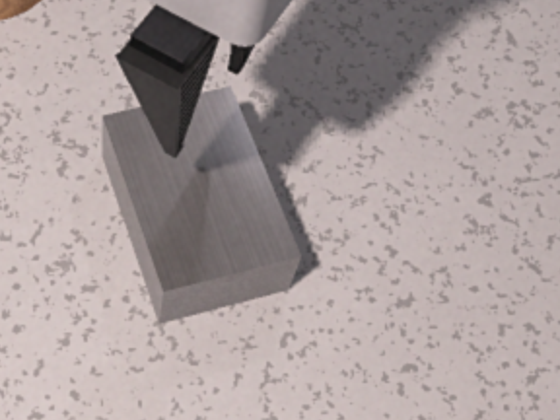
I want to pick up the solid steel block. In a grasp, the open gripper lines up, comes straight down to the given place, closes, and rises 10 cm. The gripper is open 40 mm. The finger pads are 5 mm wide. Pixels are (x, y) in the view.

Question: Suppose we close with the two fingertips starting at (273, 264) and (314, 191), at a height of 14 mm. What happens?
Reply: A finger hits the solid steel block on the way in.
